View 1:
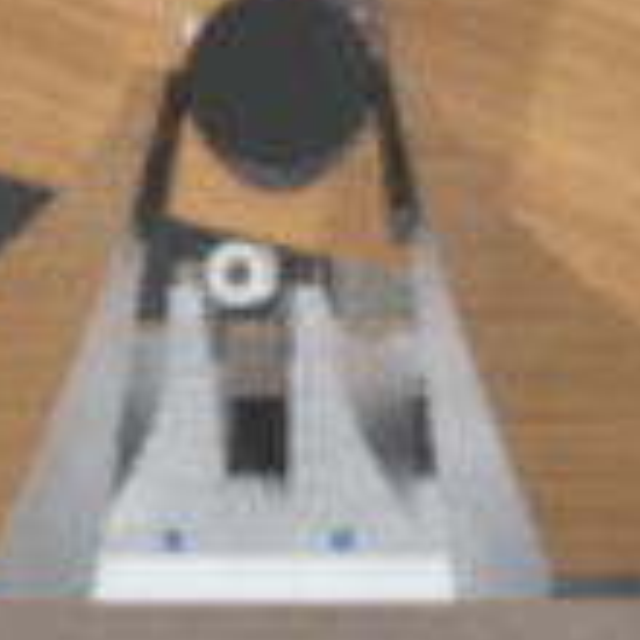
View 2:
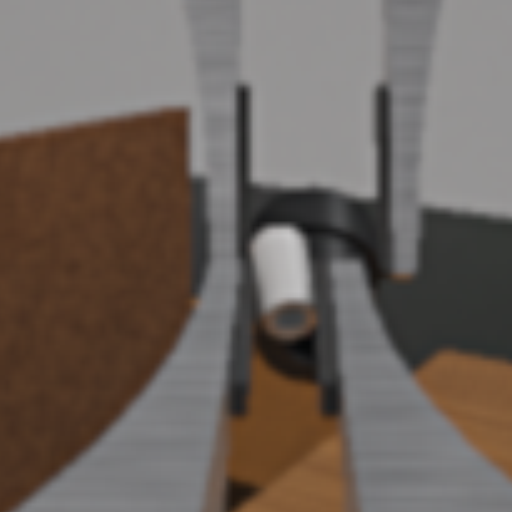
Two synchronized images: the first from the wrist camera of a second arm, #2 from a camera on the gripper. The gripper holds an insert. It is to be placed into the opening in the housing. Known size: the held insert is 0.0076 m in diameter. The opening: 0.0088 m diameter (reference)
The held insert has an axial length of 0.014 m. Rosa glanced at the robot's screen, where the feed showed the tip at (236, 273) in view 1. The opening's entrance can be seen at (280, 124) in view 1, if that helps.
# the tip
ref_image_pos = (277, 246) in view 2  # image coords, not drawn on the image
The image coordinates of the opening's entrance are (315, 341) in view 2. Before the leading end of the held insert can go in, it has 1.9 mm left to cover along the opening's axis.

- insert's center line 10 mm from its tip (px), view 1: (248, 270)
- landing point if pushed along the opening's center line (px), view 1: (235, 272)
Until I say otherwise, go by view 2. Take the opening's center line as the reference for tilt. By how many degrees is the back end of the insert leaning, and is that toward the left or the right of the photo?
8°, toward the right.
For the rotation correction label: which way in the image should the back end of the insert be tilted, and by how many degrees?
Left, 8°
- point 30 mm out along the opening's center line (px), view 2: (319, 489)
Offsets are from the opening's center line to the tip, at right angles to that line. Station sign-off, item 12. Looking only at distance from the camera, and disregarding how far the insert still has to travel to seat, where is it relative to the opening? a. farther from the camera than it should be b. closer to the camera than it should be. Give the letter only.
b
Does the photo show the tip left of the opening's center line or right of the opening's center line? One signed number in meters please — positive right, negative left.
-0.0056
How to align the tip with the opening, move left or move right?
right
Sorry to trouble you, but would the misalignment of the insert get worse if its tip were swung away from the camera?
No
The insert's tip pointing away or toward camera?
toward
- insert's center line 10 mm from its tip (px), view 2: (286, 297)
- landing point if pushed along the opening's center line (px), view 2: (277, 238)
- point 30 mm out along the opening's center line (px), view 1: (281, 164)
